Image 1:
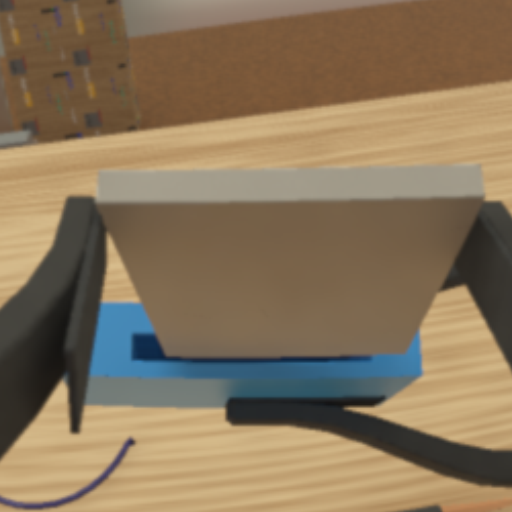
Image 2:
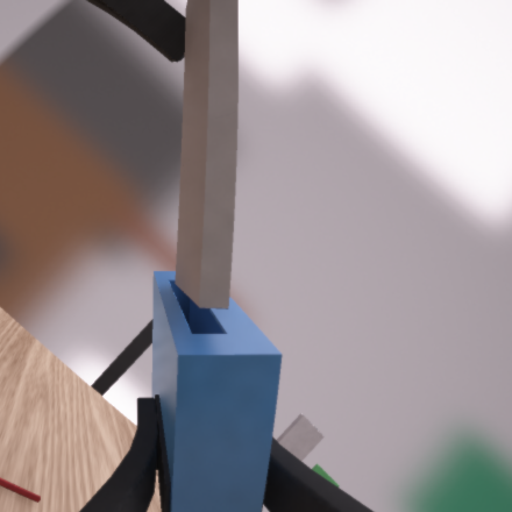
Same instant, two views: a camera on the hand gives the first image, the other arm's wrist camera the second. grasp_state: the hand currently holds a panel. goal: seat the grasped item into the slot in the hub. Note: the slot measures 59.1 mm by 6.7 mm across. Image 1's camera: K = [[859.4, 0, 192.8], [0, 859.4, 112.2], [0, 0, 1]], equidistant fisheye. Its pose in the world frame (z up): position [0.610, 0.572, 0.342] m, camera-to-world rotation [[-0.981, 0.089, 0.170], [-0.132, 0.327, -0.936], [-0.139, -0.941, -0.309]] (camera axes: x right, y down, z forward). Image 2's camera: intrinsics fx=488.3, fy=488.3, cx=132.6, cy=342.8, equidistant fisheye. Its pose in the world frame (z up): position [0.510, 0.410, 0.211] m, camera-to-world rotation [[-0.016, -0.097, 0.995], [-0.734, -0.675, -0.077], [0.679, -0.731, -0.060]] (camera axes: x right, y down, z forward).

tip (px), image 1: (286, 345)
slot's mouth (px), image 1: (253, 348)
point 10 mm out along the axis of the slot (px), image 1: (257, 339)
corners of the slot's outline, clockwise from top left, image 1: (133, 333), (370, 334), (371, 360), (132, 360)
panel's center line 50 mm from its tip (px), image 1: (288, 276)
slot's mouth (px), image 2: (191, 300)
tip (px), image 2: (195, 293)
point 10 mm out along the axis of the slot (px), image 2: (192, 262)
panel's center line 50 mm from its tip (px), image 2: (204, 92)
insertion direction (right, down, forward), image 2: [0.00, 0.95, 0.31]
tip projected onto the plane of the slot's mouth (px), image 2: (194, 307)
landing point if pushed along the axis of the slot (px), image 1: (284, 349)
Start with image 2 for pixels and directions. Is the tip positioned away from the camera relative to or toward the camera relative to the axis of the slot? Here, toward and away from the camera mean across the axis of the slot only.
toward
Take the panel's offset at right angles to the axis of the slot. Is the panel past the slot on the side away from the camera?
No
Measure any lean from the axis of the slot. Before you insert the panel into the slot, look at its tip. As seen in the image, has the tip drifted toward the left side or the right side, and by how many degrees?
The left side, 1.7 degrees
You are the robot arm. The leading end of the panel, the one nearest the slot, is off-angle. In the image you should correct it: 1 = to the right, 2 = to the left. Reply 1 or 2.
1
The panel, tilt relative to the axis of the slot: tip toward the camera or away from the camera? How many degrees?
toward, 6.8°
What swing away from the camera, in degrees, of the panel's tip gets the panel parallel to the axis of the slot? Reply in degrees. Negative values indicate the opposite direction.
6.8
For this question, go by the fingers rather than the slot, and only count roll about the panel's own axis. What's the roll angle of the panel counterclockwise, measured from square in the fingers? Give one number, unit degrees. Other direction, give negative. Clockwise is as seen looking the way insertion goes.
-1.3
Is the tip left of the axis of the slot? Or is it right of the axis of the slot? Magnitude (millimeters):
right, 1.0 mm
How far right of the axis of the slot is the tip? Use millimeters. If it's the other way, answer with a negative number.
1.0
